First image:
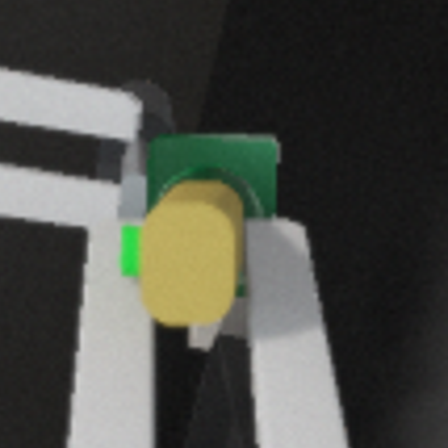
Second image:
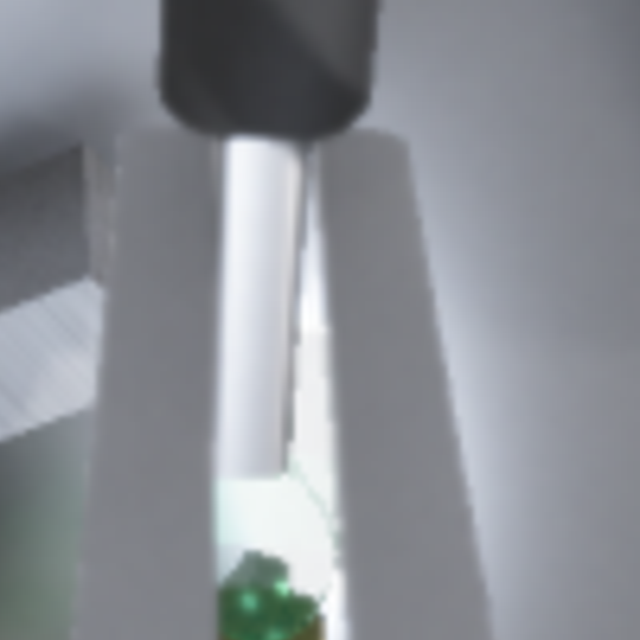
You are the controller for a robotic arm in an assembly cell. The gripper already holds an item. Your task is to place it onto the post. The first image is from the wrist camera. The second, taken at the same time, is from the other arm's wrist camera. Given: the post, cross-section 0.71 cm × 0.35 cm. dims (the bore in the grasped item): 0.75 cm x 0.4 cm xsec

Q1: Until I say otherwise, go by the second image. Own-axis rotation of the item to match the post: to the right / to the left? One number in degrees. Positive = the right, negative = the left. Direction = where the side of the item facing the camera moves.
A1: 7
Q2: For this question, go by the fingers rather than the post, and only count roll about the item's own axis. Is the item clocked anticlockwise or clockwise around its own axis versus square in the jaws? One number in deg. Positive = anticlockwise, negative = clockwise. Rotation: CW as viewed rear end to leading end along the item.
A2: 0
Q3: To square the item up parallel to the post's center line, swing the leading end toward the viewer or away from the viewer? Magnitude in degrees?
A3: Toward, 5 degrees
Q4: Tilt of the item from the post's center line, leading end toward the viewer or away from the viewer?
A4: Away
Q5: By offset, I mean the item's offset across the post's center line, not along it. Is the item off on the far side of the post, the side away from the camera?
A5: Yes
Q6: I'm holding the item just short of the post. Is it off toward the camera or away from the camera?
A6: It's off away from the camera.
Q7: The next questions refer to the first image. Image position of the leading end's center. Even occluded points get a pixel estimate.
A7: (215, 209)
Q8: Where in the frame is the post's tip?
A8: (132, 200)
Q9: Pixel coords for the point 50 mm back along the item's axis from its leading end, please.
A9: (190, 258)
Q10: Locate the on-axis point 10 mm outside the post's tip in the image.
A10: (131, 213)
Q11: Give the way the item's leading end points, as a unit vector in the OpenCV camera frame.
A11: [0.05, -0.15, 0.99]
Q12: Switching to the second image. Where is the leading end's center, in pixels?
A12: (253, 384)
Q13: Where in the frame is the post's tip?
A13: (246, 462)
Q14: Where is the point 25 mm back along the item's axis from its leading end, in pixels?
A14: (259, 592)
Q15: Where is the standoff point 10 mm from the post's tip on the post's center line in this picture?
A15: (242, 541)
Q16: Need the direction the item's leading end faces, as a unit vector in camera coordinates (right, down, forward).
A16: [-0.02, -0.79, -0.62]
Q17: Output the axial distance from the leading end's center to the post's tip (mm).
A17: 2 mm
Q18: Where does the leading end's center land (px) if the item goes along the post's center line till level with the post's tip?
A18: (253, 366)
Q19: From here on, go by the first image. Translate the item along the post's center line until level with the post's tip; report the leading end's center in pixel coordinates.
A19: (214, 206)
